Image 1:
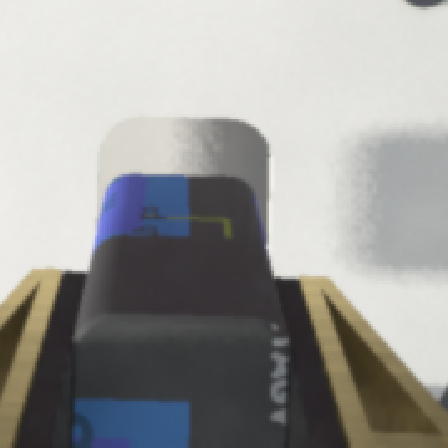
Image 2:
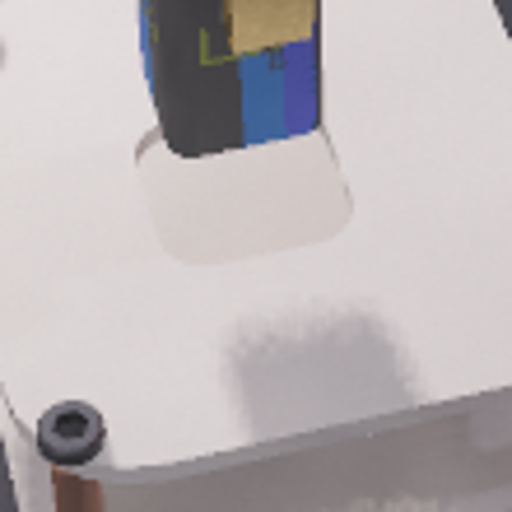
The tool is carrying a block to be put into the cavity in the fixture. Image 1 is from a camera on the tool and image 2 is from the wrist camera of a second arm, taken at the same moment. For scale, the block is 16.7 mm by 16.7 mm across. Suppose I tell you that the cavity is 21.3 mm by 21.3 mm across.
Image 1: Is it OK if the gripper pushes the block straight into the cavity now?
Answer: Yes. It's lined up and straight, so push it straight in.
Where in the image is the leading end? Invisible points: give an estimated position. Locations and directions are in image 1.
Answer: (178, 250)
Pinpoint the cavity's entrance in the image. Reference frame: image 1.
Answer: (184, 204)
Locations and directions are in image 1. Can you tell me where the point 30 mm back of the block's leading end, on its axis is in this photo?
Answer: (179, 390)
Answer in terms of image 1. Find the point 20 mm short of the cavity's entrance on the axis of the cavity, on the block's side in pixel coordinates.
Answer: (185, 269)
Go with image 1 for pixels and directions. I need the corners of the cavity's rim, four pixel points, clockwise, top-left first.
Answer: (99, 115), (273, 120), (268, 294), (94, 289)
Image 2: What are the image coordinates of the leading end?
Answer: (231, 91)
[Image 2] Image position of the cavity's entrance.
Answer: (242, 180)
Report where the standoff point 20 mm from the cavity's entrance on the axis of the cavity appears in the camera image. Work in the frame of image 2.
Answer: (235, 50)
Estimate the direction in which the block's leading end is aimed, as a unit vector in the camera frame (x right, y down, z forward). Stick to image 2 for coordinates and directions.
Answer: [0.04, 0.76, 0.65]
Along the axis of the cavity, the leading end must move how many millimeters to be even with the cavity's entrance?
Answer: 13.3 mm
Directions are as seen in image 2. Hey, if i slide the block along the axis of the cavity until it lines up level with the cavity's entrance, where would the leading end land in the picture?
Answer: (236, 177)
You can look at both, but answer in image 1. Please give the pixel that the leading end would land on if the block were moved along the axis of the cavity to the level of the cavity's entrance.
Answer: (178, 209)
